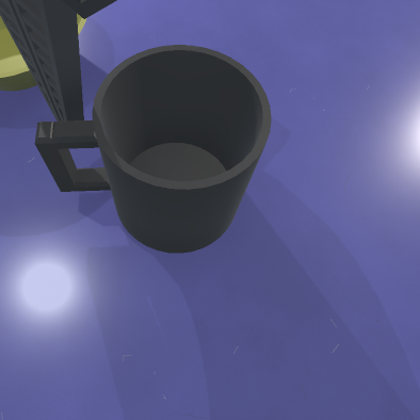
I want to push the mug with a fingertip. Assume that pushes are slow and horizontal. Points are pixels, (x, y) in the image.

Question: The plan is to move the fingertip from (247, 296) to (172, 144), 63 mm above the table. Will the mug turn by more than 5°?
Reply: No
